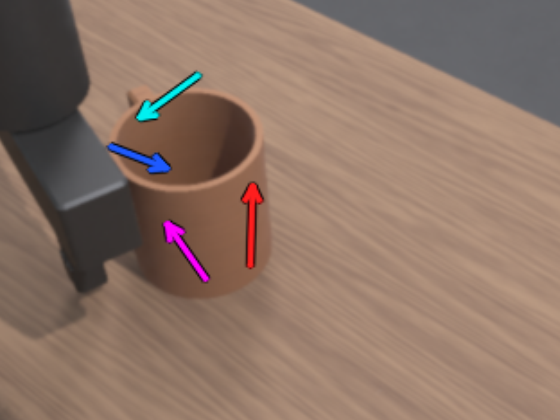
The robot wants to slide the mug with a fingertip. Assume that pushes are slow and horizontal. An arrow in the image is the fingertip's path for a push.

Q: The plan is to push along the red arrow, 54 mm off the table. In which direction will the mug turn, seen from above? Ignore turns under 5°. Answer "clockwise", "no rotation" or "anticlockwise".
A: anticlockwise

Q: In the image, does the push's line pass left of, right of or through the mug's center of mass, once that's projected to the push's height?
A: Right of it

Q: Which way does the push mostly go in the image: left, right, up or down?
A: up

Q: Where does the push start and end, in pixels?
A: From (250, 265) to (252, 186)
